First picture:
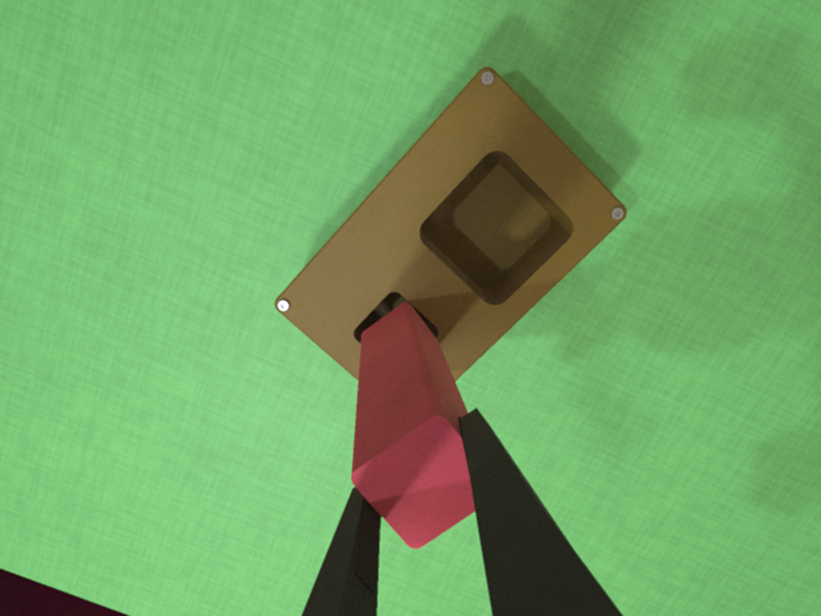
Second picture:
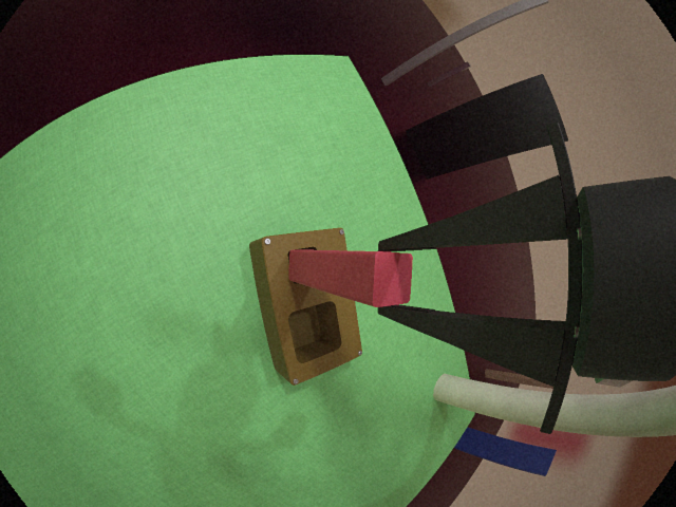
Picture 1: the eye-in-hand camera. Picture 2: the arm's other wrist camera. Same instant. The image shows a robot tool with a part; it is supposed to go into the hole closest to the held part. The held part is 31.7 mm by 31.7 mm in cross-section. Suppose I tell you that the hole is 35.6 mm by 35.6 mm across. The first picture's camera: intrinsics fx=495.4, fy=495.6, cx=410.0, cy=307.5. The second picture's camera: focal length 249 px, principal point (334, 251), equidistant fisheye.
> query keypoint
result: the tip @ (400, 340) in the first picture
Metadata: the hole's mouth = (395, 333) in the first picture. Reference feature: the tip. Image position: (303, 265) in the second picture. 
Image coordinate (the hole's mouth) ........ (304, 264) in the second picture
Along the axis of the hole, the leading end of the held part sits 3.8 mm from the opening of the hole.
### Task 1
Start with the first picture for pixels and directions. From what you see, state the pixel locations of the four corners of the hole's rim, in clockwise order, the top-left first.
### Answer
(393, 287), (442, 332), (397, 376), (349, 334)
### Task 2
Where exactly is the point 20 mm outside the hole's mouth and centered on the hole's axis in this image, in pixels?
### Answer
(393, 344)
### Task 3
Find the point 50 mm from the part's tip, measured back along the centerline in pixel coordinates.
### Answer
(406, 374)
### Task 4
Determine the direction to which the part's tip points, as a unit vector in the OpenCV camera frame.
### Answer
[-0.07, -0.24, 0.97]
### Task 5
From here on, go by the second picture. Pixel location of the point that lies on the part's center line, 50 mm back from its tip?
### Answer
(326, 269)
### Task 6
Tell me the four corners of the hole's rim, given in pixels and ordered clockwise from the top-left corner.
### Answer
(287, 250), (316, 246), (321, 278), (292, 284)
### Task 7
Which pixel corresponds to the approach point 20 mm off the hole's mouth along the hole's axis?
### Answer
(314, 264)
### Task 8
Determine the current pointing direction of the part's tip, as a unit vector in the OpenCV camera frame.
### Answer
[-0.51, -0.01, 0.86]
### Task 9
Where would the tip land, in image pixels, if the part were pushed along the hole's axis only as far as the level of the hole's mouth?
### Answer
(301, 265)
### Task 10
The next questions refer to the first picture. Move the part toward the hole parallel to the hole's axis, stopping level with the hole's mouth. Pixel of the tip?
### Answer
(400, 338)
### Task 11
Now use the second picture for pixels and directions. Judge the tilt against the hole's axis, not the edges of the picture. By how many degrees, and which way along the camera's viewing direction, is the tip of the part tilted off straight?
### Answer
4° away from the camera
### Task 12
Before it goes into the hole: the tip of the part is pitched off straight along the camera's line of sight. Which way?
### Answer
Away from the lens
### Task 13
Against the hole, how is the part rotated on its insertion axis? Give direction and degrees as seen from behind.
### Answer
Clockwise 11°
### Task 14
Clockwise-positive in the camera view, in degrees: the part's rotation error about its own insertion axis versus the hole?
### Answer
11°
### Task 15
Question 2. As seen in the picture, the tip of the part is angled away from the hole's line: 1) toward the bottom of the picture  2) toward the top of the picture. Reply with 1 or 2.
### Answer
2
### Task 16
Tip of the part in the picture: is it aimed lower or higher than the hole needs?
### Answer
higher
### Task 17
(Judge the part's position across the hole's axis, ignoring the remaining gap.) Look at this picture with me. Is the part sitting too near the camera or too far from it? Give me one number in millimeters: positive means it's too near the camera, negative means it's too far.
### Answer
+3.8 mm
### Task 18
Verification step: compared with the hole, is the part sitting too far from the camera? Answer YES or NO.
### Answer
NO
